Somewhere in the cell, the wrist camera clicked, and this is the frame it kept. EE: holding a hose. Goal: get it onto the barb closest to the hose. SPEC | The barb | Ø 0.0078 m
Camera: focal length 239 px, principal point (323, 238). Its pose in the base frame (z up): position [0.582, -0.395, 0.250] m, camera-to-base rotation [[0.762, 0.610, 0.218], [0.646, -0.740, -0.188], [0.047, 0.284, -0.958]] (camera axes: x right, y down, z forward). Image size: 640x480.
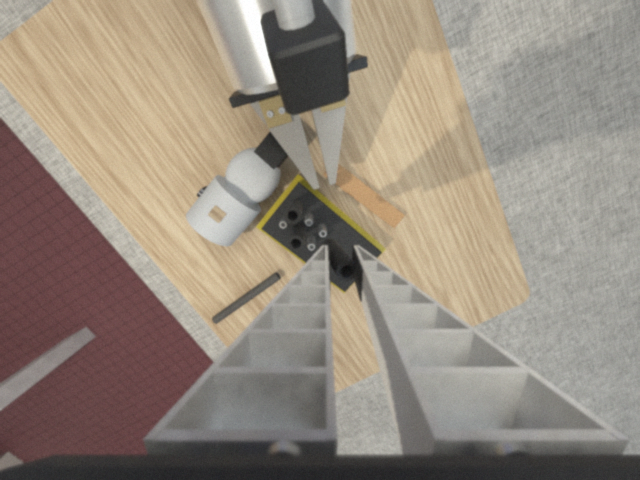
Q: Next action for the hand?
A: Swing the hose's rear end 8.6° left and 2.2° toward the camera, pivoting on its leading end. Move the hose 3.3 mm left and 2.4 mm toward the camera. Then slide it straight on.

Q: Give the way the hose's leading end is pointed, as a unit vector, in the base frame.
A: [-0.12, -0.09, -0.99]

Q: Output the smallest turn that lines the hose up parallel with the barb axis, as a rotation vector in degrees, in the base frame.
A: [5, -7, 0]

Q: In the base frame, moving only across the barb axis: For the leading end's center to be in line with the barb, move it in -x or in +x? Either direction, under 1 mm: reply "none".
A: -x

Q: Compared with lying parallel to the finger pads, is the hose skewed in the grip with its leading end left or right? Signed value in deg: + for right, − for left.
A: -11.5

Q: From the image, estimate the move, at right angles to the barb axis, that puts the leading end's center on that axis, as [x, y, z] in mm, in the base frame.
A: [-4.0, -1.1, 0.0]

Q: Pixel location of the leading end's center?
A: (329, 246)

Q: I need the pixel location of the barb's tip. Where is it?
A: (322, 233)

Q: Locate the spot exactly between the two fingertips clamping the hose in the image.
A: (340, 258)

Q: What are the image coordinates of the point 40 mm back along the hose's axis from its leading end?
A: (344, 267)

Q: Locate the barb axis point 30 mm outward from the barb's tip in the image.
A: (324, 244)

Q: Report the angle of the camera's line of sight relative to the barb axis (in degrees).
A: 15.5°

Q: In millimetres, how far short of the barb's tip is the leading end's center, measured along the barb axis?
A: Hard to tell from this far: roughly 20 to 42 mm. A closer look would settle it.

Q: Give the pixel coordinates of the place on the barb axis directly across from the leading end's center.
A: (324, 244)

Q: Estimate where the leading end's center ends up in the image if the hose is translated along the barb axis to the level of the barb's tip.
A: (327, 235)
